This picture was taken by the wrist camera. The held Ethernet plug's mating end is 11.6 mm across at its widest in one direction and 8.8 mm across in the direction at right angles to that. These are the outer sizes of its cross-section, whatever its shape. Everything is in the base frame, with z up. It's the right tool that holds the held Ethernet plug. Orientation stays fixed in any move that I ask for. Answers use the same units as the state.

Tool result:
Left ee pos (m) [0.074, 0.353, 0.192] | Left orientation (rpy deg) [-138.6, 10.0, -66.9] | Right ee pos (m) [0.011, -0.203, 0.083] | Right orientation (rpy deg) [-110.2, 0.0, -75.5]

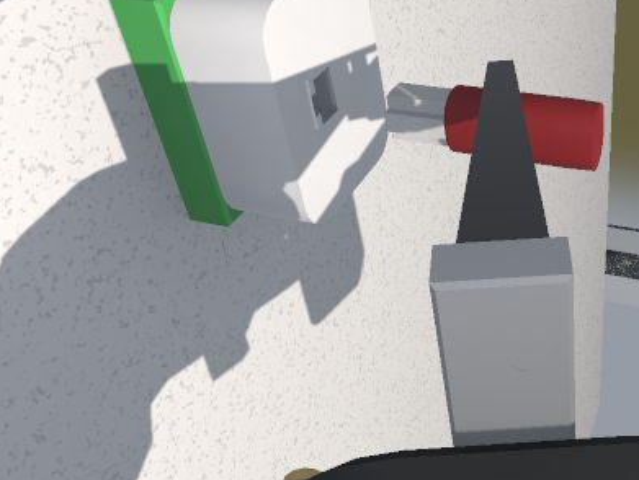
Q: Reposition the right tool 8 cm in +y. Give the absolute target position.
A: [0.011, -0.123, 0.083]

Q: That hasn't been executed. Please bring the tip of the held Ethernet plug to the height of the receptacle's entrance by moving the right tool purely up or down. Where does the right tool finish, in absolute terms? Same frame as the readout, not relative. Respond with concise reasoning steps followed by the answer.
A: Now at [0.011, -0.203, 0.083]
Move by [0.000, 0.000, -0.020]
x: 0.011 + 0.000 = 0.011
y: -0.203 + 0.000 = -0.203
z: 0.083 - 0.020 = 0.063
Answer: [0.011, -0.203, 0.063]
